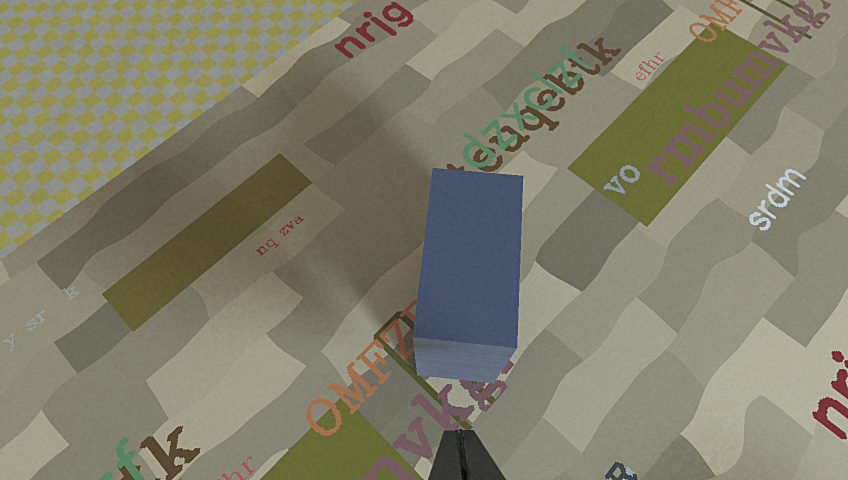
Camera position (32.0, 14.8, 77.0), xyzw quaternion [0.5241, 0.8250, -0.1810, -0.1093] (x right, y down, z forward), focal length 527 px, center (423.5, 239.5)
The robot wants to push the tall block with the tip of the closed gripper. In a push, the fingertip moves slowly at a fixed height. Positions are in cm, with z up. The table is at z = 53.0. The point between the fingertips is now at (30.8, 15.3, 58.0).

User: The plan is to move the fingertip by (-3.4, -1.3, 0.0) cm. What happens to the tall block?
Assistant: It slides along with almost no turn.

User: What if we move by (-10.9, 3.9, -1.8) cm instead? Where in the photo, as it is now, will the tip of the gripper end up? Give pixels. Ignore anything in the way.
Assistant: (641, 247)

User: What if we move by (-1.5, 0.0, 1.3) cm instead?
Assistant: (479, 405)

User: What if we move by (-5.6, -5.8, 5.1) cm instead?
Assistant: (366, 177)
